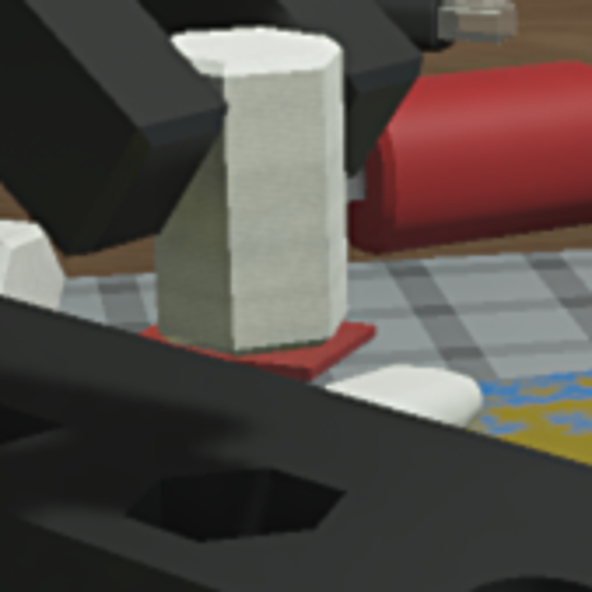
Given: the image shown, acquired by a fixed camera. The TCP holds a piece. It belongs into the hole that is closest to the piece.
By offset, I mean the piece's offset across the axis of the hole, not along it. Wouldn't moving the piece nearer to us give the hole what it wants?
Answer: Yes

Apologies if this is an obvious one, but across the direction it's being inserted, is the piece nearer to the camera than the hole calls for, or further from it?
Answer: further

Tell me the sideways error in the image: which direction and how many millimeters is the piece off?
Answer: Right, 2.7 mm

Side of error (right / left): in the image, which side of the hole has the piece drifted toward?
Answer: Right
